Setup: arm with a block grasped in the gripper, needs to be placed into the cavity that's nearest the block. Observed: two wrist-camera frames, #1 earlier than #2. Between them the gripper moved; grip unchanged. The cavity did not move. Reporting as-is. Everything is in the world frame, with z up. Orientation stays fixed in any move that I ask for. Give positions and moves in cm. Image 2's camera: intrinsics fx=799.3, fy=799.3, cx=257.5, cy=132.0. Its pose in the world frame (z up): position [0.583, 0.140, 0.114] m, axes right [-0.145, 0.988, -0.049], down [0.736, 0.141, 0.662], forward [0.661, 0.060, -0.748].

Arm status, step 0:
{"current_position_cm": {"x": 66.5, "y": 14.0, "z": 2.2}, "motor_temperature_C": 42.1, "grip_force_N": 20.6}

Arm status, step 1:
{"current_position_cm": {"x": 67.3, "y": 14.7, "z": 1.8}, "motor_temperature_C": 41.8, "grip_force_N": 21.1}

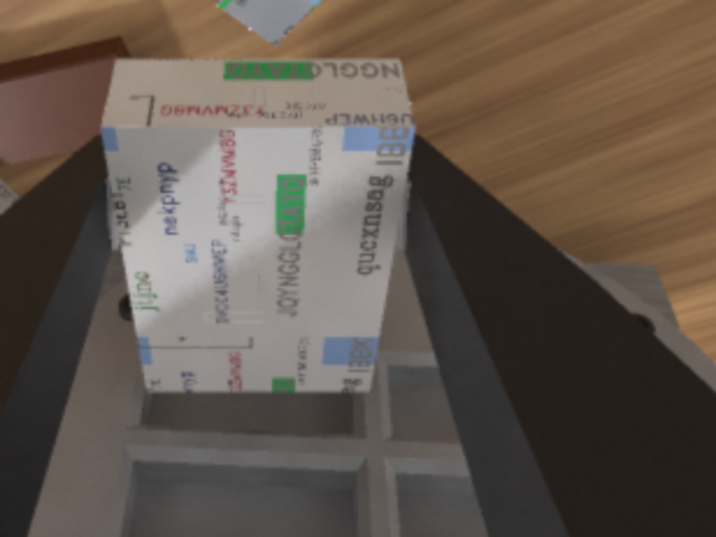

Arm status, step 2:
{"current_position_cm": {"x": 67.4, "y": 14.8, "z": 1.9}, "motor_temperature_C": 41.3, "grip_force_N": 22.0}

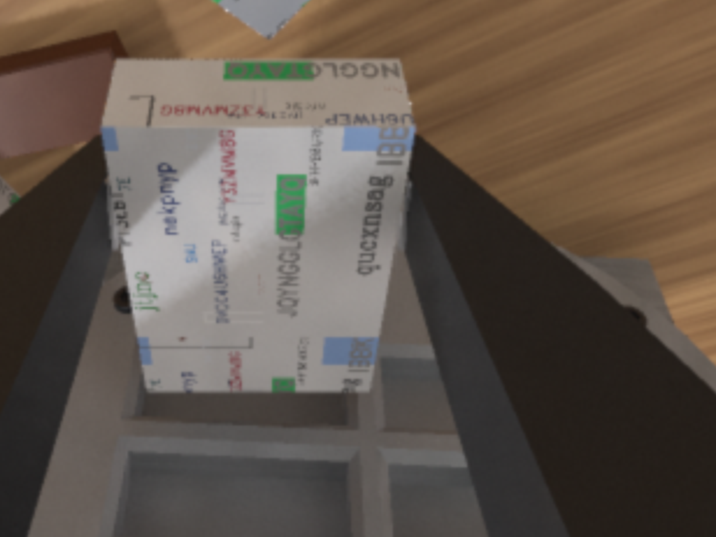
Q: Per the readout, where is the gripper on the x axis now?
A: 67.4 cm
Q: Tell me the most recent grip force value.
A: 22.0 N
